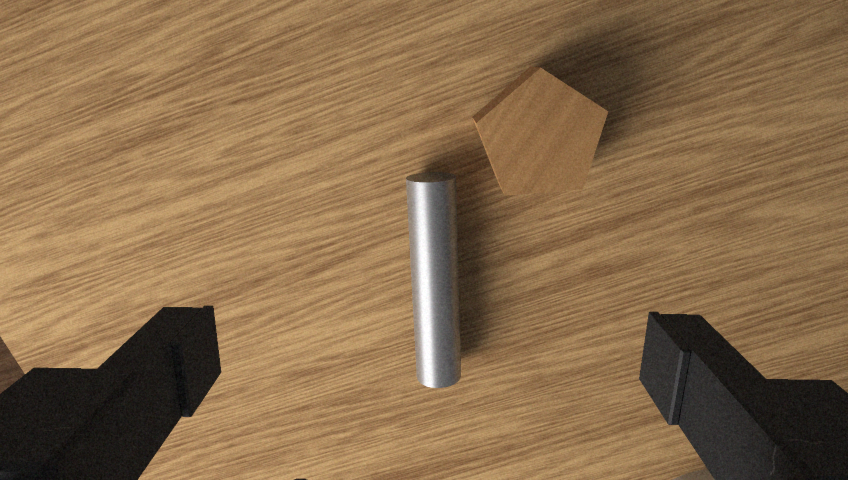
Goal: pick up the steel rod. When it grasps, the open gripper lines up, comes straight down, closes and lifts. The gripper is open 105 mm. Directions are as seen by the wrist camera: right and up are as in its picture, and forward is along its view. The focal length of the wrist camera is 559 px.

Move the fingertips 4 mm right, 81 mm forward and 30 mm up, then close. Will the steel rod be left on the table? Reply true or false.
true

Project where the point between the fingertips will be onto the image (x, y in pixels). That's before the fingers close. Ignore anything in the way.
(436, 227)

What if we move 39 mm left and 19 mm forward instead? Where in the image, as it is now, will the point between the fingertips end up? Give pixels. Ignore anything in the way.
(291, 329)

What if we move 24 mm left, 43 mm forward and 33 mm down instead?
(355, 419)

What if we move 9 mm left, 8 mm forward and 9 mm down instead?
(394, 372)

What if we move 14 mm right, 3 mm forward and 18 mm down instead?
(485, 412)

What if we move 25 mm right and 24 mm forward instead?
(516, 327)

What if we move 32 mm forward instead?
(428, 323)

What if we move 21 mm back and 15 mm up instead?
(430, 287)

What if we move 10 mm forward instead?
(429, 335)
